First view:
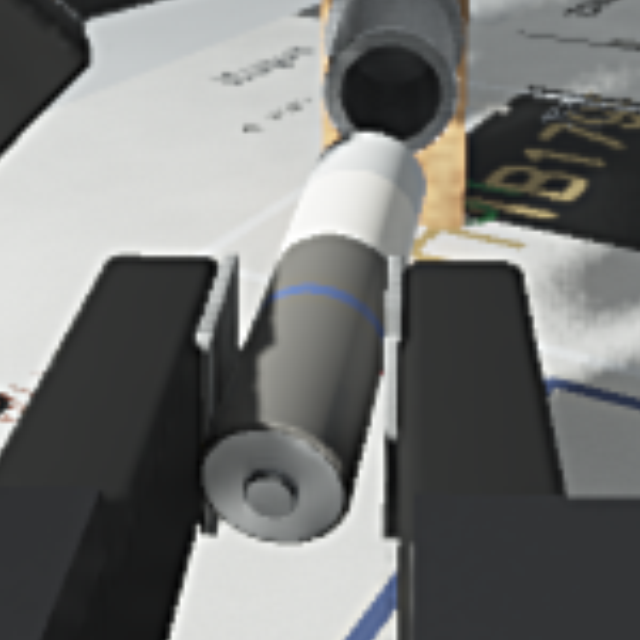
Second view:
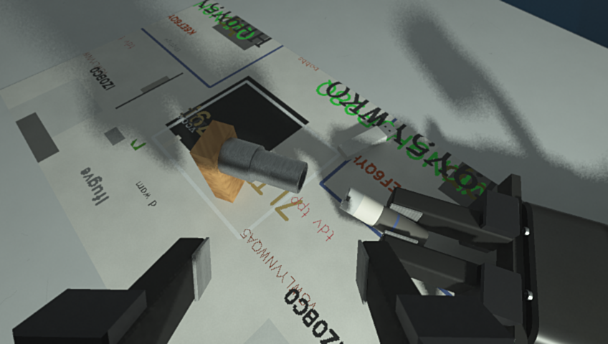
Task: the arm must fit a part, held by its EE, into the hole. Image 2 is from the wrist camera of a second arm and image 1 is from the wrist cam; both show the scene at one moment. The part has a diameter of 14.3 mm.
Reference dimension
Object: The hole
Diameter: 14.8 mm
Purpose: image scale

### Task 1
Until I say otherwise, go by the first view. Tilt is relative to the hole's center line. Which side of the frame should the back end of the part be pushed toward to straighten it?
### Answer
Right

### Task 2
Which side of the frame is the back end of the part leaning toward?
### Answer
Left

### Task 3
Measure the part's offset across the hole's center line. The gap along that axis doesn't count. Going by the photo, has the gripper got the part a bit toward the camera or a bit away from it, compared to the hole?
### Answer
A bit away from the camera, 2.8 mm.

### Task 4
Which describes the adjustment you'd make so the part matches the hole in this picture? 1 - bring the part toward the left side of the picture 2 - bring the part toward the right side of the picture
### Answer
2

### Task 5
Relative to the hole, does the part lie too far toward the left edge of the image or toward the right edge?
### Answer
It lies too far toward the left edge.

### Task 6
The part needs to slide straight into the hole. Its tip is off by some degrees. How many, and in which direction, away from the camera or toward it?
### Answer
12.2 degrees, toward the camera.

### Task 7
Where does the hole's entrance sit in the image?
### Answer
(390, 93)

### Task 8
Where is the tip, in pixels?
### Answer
(370, 180)

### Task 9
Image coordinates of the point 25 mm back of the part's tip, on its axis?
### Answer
(329, 308)

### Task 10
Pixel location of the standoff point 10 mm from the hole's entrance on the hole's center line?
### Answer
(389, 115)

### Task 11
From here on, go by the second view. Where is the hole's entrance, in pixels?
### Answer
(302, 178)

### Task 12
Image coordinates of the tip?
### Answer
(344, 197)

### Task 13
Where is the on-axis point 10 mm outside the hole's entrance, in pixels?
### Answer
(318, 183)

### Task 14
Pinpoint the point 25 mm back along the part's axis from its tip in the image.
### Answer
(382, 218)

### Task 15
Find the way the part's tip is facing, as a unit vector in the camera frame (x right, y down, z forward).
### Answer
[-0.86, -0.50, 0.09]

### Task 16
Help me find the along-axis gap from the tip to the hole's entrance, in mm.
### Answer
27.3

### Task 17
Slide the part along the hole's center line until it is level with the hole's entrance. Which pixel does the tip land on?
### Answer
(301, 183)

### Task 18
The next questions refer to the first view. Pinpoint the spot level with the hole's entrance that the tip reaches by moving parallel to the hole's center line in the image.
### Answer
(376, 111)

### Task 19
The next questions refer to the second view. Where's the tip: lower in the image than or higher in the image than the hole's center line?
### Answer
Lower

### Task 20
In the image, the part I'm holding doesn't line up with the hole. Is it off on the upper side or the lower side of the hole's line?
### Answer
lower
